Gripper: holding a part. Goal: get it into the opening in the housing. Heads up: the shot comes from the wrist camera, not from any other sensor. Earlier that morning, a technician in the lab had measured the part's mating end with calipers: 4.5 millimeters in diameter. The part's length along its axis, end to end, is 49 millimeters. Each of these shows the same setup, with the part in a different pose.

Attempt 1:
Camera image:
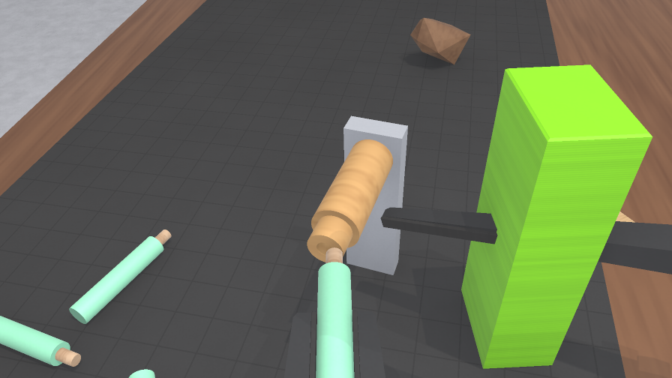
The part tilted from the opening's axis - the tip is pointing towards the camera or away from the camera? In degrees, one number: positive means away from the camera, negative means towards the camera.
+8.0

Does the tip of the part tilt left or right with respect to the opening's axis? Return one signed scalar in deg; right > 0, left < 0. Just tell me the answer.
-19.0

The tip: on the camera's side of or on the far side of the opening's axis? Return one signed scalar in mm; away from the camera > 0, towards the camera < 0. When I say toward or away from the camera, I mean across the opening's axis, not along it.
-3
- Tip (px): [334, 253]
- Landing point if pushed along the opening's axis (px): [336, 248]
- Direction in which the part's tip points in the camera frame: [-0.01, -0.64, 0.77]

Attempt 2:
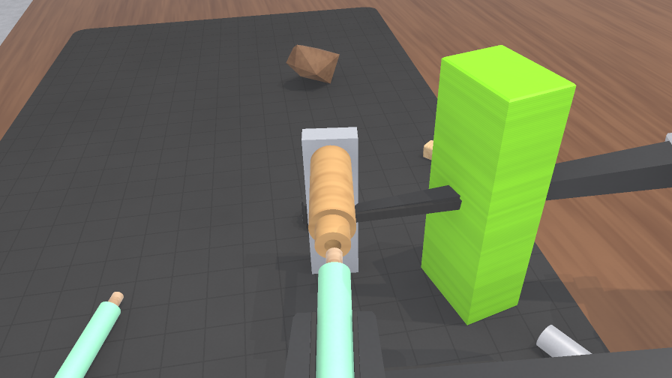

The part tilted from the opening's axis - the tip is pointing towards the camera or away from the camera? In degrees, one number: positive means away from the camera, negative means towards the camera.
-3.0

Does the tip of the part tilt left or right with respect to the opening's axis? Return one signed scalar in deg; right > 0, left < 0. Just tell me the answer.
+0.9

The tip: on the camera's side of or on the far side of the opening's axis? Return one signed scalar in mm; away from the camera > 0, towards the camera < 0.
-7
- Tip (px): [334, 253]
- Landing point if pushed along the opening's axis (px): [333, 228]
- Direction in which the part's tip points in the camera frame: [-0.01, -0.64, 0.77]

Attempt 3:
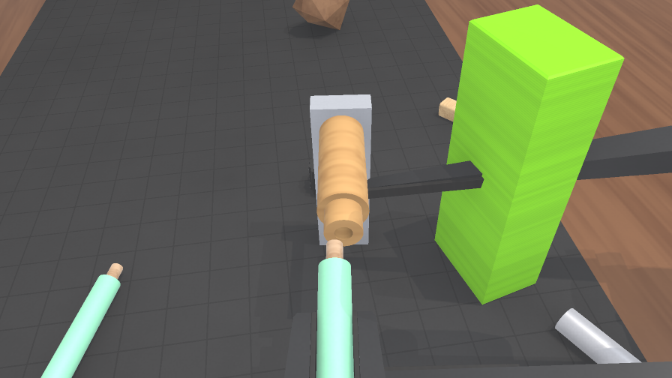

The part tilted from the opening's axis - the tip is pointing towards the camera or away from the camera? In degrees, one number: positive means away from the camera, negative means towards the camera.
-5.5

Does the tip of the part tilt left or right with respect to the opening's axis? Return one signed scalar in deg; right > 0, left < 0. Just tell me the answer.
+0.2

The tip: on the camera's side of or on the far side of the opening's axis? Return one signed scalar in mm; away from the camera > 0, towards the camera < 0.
0
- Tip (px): [334, 244]
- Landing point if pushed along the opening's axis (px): [334, 234]
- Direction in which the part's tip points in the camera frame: [0.00, -0.76, 0.65]

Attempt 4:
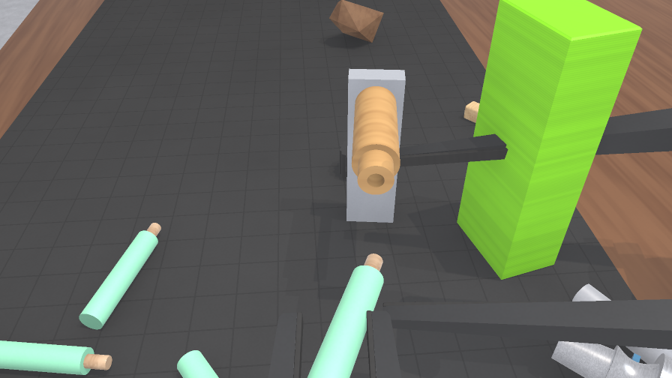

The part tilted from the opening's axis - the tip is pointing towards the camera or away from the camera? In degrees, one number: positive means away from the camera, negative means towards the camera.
+3.9

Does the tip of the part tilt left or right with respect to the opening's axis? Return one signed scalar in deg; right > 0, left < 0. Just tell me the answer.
+15.1

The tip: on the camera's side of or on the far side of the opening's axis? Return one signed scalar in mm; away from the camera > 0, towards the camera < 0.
+10
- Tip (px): [375, 259]
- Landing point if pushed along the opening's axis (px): [375, 205]
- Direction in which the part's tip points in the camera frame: [0.32, -0.56, 0.77]

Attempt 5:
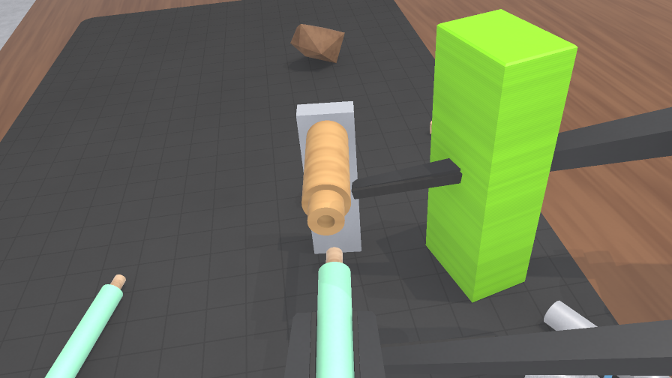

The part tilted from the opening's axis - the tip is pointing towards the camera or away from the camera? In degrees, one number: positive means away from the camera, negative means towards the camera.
-2.0

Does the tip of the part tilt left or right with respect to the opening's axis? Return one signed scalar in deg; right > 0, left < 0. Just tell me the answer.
-0.1

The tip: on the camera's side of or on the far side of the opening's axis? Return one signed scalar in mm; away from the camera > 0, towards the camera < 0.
+1
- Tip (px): [334, 252]
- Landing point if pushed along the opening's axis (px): [334, 224]
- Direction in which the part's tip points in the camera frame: [-0.01, -0.65, 0.76]

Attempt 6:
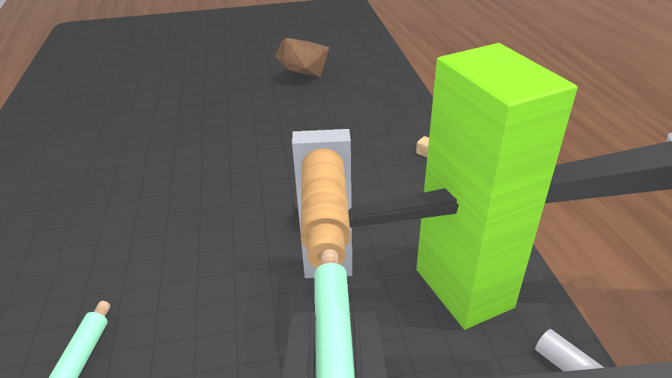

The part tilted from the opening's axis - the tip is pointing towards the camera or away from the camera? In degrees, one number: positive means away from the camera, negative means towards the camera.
0.0

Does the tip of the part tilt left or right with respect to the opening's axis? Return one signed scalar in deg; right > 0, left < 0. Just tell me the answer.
0.0

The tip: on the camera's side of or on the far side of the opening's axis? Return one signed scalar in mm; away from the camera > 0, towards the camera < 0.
-5
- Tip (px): [329, 254]
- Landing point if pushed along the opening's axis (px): [329, 244]
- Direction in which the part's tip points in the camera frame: [-0.04, -0.62, 0.79]

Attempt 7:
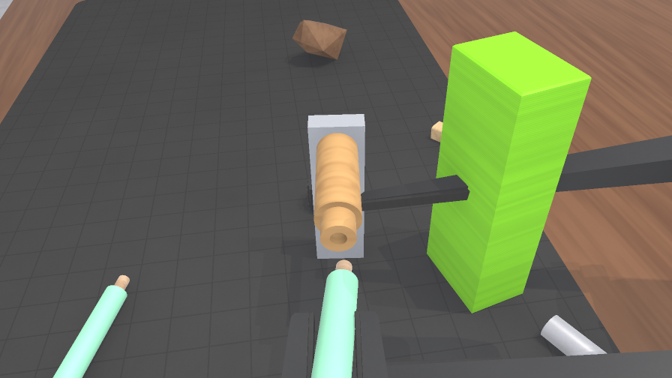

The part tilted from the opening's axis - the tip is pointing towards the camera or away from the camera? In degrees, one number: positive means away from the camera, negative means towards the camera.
+12.5

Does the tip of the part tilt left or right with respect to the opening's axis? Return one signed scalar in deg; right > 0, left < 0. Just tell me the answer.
+4.9

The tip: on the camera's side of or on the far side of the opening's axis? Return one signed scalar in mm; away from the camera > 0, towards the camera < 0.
-1
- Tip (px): [344, 266]
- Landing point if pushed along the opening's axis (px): [343, 237]
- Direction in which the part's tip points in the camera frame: [0.08, -0.47, 0.88]

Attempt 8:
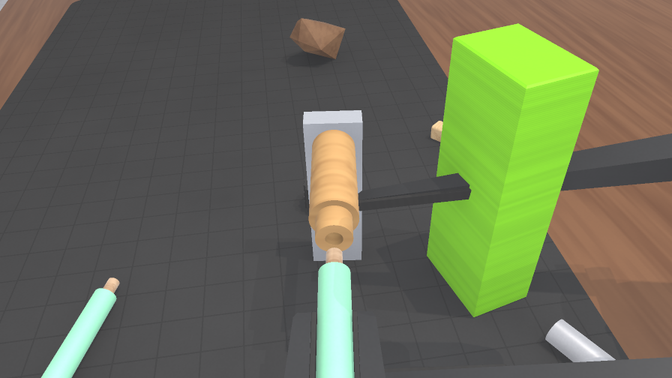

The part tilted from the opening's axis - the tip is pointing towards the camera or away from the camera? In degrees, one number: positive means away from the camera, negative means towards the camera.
0.0

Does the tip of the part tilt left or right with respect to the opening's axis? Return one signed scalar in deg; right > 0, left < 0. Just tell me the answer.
0.0

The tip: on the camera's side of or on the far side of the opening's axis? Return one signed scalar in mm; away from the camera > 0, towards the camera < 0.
0
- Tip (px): [334, 253]
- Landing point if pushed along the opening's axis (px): [334, 239]
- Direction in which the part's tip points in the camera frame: [-0.01, -0.64, 0.77]
